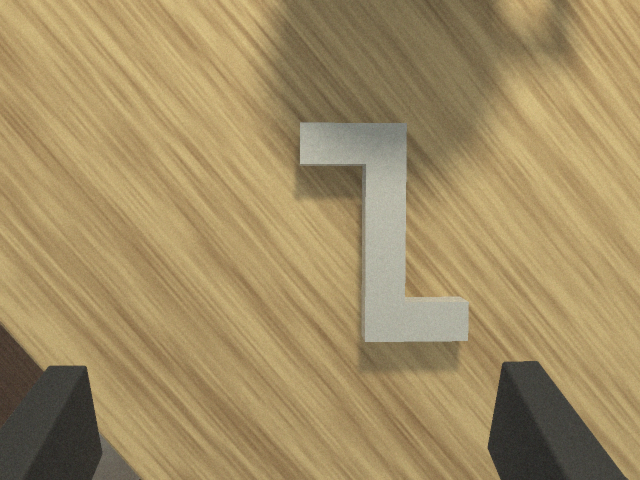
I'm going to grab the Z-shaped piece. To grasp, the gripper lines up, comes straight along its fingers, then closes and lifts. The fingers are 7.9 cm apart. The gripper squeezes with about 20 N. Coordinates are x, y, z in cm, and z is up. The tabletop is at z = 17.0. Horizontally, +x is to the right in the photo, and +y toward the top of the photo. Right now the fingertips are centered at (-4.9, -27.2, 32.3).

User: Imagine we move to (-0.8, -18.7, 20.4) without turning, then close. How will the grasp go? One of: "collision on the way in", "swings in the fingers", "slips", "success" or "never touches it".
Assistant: never touches it

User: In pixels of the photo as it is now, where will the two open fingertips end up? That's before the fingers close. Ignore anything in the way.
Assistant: (299, 90) and (495, 92)

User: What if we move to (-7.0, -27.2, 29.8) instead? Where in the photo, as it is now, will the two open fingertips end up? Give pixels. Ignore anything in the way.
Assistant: (44, 374) and (374, 371)

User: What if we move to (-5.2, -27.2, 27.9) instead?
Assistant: (143, 351) and (429, 349)
